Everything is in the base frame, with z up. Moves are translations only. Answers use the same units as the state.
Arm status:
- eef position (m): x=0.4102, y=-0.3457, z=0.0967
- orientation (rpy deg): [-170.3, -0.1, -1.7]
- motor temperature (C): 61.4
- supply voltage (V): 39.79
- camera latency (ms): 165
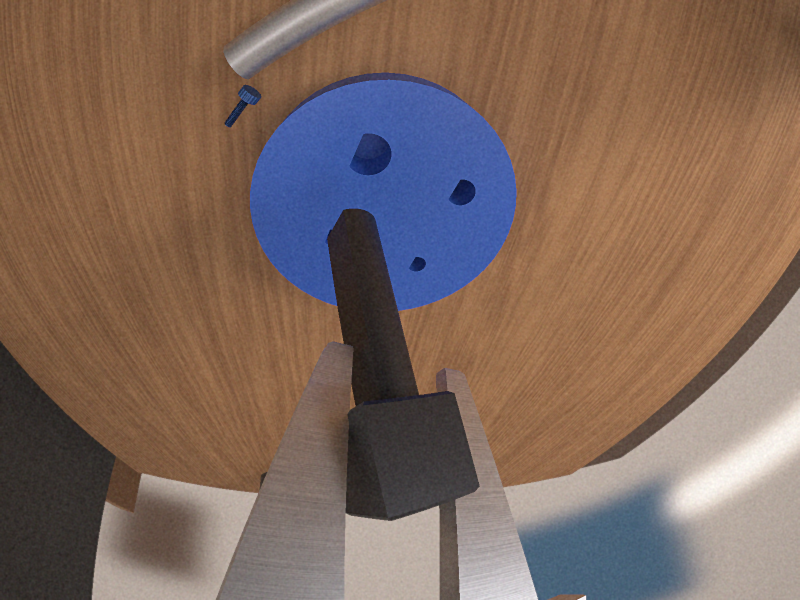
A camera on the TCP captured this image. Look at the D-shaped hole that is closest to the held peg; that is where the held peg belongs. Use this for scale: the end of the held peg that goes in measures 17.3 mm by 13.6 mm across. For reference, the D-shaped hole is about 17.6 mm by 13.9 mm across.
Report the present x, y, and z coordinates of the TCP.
x=0.4102, y=-0.3457, z=0.0967
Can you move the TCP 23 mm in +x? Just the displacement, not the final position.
x=0.0230, y=0.0000, z=0.0000
